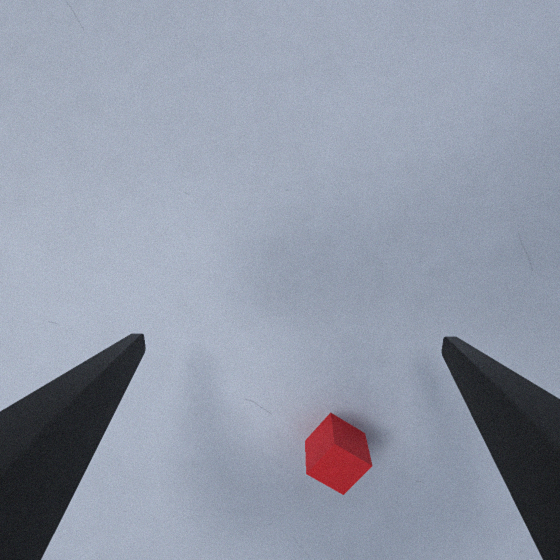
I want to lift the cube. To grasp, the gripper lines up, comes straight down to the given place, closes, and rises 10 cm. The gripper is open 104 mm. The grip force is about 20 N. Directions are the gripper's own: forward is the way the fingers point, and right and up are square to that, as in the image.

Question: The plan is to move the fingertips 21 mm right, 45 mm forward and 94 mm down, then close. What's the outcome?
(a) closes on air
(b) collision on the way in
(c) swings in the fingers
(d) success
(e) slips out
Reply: d
